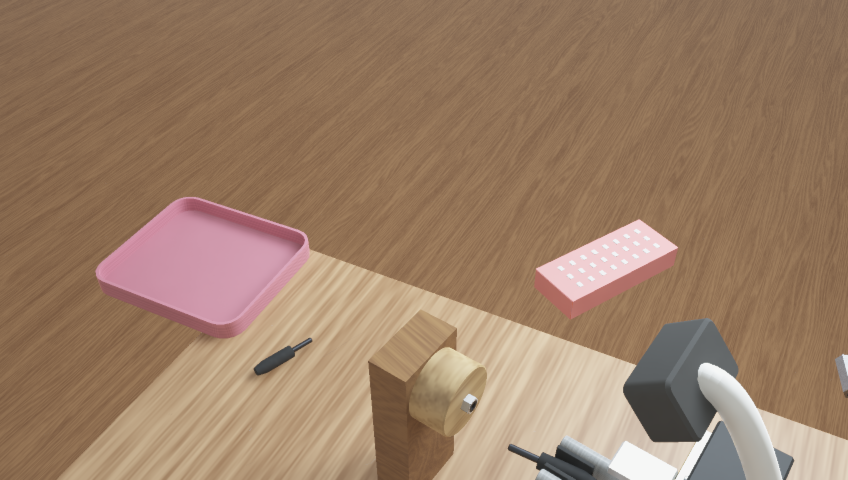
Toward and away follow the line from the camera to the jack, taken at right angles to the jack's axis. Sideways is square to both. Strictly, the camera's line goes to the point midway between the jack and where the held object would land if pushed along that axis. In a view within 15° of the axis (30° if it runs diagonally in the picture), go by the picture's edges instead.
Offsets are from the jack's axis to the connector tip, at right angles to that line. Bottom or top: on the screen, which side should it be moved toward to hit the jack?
top
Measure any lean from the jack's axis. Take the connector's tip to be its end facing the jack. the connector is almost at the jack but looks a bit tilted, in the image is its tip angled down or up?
its tip is angled down.
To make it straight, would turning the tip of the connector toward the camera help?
No
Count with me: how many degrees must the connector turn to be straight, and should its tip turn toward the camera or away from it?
5 degrees, away from the camera.
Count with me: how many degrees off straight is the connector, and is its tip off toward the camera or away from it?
5 degrees, toward the camera.
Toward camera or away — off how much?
4 mm away from the camera.
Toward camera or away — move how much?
4 mm toward the camera.
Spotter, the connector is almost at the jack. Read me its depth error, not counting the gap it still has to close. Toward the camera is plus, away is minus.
-4 mm
